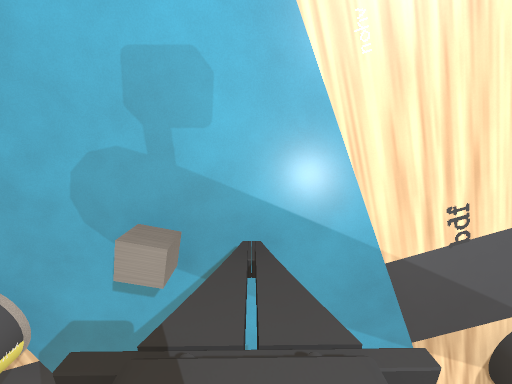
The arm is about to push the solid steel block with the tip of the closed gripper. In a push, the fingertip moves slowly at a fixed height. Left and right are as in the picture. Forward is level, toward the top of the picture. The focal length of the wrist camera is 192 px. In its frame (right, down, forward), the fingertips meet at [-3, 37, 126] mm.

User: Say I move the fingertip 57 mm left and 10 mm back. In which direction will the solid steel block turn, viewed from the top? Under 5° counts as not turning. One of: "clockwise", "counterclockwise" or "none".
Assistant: clockwise

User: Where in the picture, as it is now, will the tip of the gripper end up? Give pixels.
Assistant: [165, 263]

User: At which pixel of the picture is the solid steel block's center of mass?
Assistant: [149, 254]

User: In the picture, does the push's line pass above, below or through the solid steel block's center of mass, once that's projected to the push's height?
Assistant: Below it
